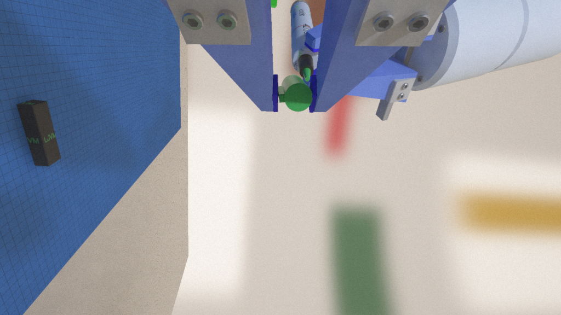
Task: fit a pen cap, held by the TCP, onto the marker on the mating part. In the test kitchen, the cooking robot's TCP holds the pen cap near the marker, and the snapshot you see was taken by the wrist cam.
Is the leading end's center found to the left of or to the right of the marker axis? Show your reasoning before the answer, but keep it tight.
Leading end at [292, 86], marker at [307, 79]
Gap along the axis ≈ 7.8 mm
Pushed straight on, it lands at [292, 79]
Its miss has a component of 14.9 px to the left
Scale that way ≈ 1.73 px/mm
Offset = 14.9 / 1.73 = 8.6 mm
Final answer: left
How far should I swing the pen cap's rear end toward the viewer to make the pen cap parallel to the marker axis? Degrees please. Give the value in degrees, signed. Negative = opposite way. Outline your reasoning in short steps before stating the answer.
If it were straight, the pen cap would be seen about 30° from end-on
It's seen about 10° from end-on
Its rear end leans 30 - 10 = 20° toward the viewer, so its leading end points away from the viewer
Final answer: -20
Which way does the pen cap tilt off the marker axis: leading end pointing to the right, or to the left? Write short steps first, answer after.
Leading end at [292, 86]
30 mm back along its center line: [298, 97]
If it were straight, that would be at [293, 119]
The difference has a component of 6.5 px to the right
At about 2.14 px/mm, that's 6.5 / 2.14 = 3.0 mm
Its rear end leans asin(3.0 / 30) = 6° that way, so its leading end points to the left
Final answer: left
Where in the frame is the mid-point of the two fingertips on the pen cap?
[293, 102]
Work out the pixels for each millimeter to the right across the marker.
1.7
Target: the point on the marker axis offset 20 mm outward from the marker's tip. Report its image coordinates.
[309, 98]
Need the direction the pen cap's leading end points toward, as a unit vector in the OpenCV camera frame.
[-0.05, -0.42, 0.91]
